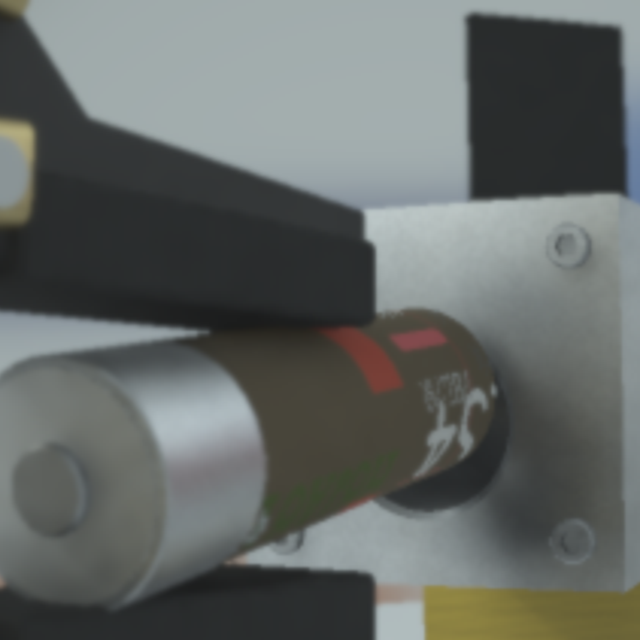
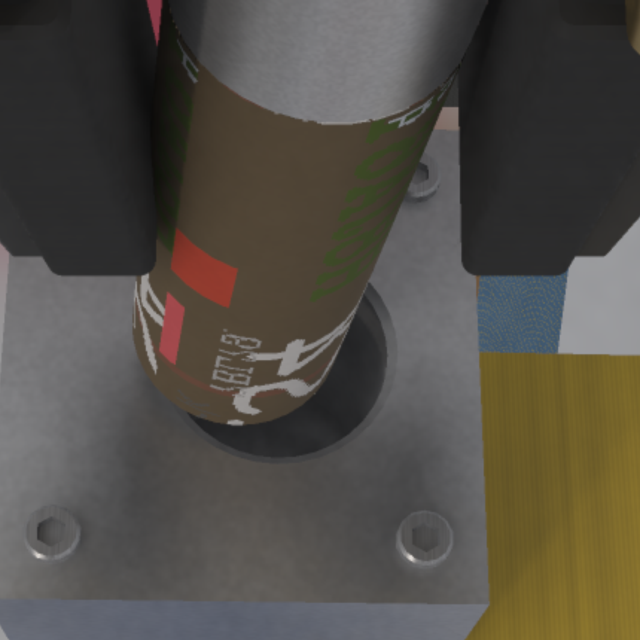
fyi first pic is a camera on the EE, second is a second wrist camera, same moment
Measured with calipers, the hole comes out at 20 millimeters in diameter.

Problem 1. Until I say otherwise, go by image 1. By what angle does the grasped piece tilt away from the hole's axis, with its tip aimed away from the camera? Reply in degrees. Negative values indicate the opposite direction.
0

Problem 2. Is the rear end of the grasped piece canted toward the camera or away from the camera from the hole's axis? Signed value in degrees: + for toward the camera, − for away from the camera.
0

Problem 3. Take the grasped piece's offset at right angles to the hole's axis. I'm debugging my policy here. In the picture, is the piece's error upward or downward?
Upward

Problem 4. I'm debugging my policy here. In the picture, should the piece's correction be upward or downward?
Downward

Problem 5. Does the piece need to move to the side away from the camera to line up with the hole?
Yes

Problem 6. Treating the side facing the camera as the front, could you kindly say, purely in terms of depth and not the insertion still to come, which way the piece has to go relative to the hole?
Toward the back

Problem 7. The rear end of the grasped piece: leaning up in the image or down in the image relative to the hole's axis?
Down

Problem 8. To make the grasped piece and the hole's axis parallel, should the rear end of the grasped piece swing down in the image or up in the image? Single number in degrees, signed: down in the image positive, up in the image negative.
-5

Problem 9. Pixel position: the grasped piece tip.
[418, 390]

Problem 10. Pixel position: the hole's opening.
[422, 424]

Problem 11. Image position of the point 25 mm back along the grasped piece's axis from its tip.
[316, 417]

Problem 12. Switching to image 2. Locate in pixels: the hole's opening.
[277, 349]

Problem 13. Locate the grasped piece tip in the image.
[235, 328]

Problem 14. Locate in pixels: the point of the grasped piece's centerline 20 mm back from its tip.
[261, 228]

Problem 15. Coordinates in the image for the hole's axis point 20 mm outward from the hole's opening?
[286, 252]

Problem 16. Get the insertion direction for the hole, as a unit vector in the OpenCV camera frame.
[-0.05, 0.35, 0.93]

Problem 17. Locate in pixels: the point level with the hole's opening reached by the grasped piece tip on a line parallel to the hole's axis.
[235, 341]

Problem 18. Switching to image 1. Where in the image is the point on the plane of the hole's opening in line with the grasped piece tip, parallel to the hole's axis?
[427, 390]

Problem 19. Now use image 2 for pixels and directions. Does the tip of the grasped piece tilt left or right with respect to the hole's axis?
Left

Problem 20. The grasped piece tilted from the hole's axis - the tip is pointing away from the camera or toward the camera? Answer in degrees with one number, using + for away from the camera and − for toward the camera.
0
